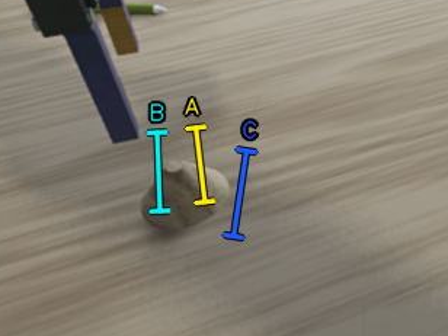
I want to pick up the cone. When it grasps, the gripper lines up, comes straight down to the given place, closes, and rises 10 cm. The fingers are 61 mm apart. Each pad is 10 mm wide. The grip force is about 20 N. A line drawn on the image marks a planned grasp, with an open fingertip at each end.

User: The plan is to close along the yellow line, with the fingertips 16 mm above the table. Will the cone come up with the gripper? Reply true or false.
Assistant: false
